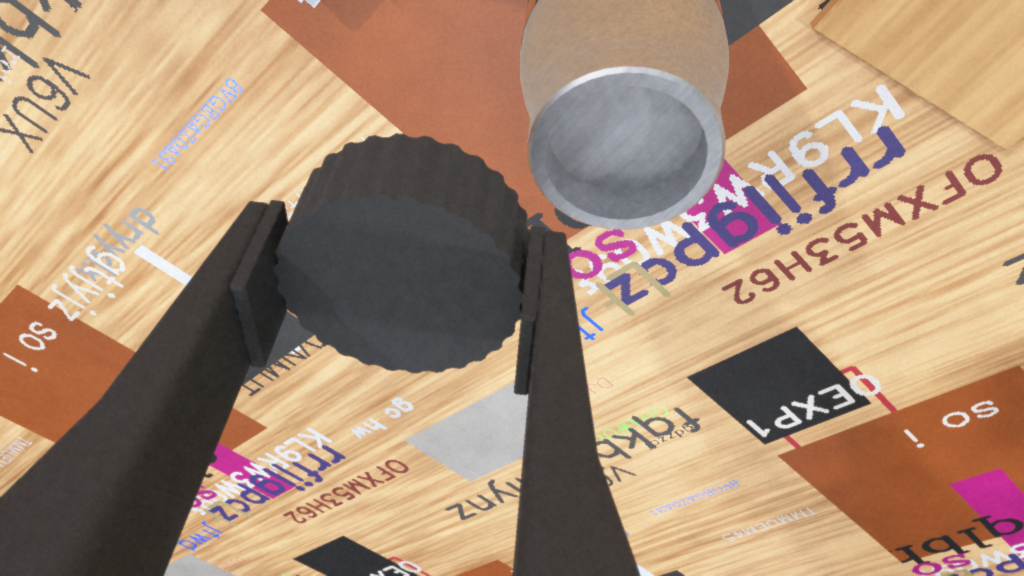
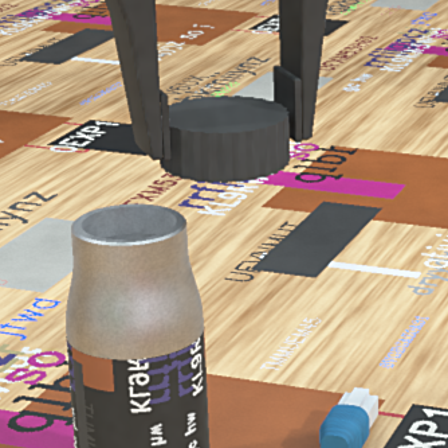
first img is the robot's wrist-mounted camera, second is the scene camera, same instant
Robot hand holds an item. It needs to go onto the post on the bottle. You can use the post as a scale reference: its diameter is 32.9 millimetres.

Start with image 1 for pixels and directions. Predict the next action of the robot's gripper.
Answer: Move the item 0.033 m to the right and 0.013 m toward the viewer. Then slide it straight on.
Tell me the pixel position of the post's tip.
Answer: (624, 157)
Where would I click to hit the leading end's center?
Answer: (415, 230)
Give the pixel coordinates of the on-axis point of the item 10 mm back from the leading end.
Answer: (404, 271)
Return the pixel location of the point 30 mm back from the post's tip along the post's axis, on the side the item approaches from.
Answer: (628, 282)
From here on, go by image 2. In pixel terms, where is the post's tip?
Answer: (129, 222)
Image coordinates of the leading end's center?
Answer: (225, 161)
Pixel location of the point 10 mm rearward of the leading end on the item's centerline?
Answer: (224, 129)
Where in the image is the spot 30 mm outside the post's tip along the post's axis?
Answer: (122, 122)
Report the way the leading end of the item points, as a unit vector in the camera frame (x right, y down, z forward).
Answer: [-0.02, 0.93, 0.36]
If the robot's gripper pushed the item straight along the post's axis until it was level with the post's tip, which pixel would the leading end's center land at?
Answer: (226, 193)
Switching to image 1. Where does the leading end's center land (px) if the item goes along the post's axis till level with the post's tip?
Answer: (425, 193)
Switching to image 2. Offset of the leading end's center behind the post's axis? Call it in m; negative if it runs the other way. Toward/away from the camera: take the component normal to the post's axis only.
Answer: 0.021
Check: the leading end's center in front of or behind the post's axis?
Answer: behind
